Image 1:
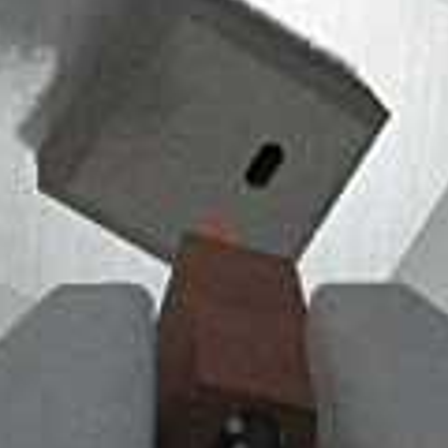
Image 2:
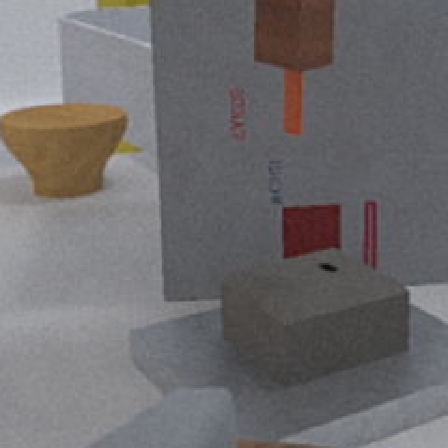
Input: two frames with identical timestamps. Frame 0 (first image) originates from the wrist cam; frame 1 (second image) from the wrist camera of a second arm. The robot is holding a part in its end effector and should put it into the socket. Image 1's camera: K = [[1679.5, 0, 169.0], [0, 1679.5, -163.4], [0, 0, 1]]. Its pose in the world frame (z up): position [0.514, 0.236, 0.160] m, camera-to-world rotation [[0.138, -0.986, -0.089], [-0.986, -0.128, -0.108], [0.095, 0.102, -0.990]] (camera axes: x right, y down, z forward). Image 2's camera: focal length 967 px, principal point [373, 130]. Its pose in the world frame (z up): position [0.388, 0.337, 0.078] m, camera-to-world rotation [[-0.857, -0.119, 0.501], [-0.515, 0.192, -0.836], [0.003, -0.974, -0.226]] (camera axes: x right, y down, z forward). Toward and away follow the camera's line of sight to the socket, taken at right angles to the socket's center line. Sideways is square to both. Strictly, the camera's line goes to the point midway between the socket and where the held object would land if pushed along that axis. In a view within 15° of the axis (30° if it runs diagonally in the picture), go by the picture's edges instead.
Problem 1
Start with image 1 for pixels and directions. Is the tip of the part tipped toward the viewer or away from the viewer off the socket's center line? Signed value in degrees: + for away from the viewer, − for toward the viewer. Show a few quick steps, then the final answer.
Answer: If it were straight, the part would be seen about 21° from end-on
It's seen about 24° from end-on
Its tail end leans 24 - 21 = 3° away from the viewer, so its tip points toward the viewer
So: -3
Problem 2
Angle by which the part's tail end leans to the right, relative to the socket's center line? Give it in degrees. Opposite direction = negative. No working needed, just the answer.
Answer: -5
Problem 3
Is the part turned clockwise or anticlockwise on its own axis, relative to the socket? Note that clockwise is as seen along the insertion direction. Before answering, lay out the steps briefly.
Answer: Across its tip, its midline runs from [200, 237] to [219, 242]
Matched to the socket, that would run from [201, 235] to [218, 245]
So it's rolled about 16° anticlockwise
So: Anticlockwise
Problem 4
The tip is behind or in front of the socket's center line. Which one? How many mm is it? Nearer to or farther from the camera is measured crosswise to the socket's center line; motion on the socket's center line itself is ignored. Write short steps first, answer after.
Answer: Image 1: tip at [209, 240], socket at [264, 165]
Image 2: tip at [292, 132], socket at [328, 267]
Let g be the gap along the axis, d the offset away from image 1's camera, and s the offset to the right in image 1
s ≈ -6.3 mm
In image 1 it looks 2.9 mm out along the axis: 0.33 g + 0.94 d + 0.06 s = 2.9
In image 2 it looks 21.1 mm out along the axis: 0.93 g - 0.02 d + 0.36 s = 21.1
Solving: g = 25.0 mm, d = -5.3 mm
So: 5.3 mm in front
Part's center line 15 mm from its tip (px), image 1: [222, 336]
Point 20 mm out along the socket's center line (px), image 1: [304, 243]
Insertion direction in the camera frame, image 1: [-0.10, -0.10, 0.99]
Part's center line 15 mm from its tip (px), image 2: [293, 39]
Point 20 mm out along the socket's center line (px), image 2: [327, 153]
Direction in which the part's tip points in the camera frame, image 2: [-0.04, 0.95, 0.31]
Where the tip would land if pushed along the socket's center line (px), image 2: [294, 281]
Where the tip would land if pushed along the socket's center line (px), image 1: [175, 142]
